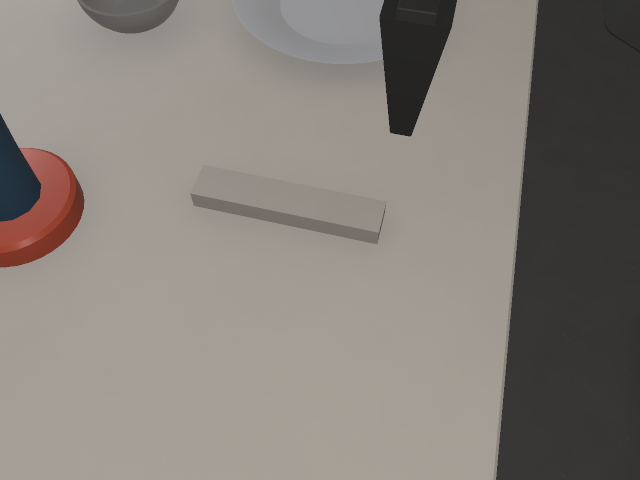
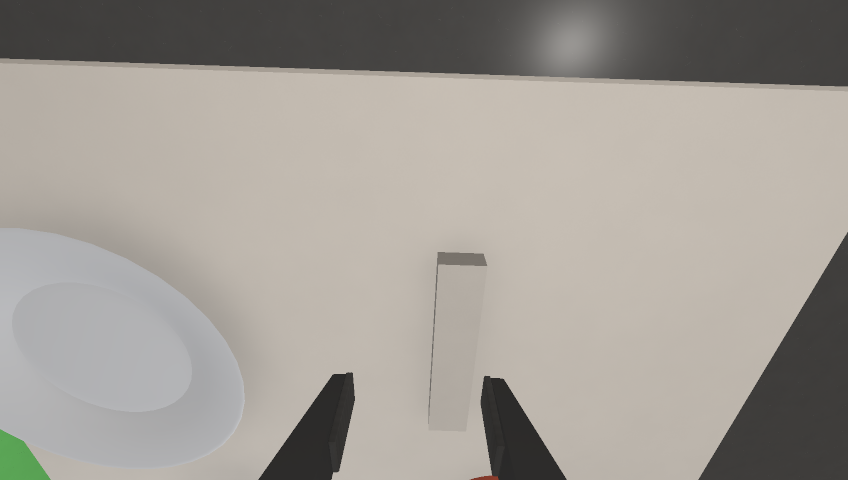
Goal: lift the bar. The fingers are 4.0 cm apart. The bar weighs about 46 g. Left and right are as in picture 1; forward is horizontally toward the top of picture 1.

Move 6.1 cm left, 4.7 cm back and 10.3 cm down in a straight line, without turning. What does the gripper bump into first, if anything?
The bar
